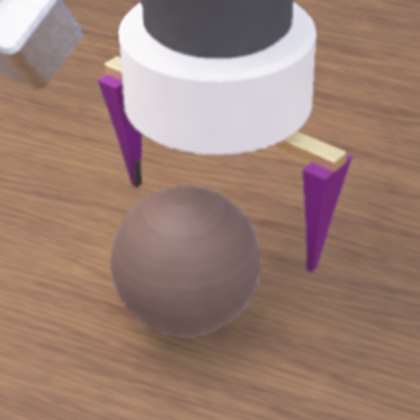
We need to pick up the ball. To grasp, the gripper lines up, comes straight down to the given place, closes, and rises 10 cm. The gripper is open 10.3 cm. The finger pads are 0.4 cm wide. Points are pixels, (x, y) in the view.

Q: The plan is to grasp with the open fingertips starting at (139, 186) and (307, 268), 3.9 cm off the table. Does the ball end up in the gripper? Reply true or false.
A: false
